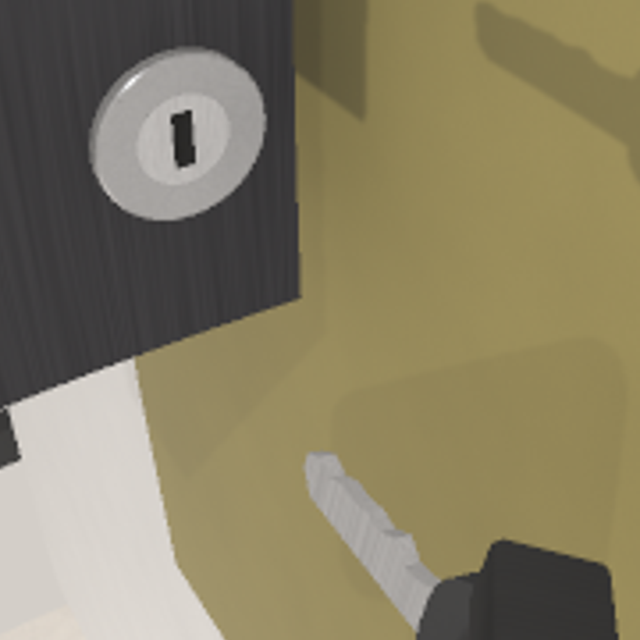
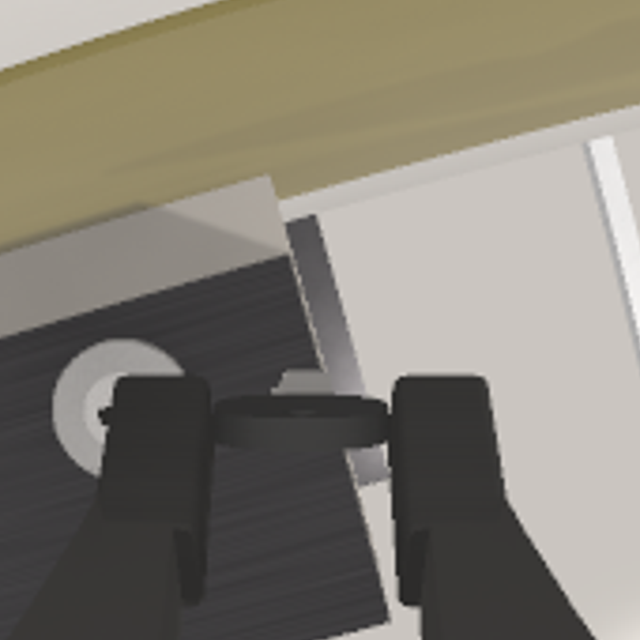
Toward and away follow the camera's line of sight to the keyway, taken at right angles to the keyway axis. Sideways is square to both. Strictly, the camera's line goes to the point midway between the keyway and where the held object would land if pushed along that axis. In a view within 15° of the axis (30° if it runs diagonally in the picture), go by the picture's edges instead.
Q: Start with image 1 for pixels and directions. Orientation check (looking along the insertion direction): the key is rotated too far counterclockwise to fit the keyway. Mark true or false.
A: False
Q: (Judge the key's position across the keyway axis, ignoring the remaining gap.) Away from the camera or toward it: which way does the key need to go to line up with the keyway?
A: toward
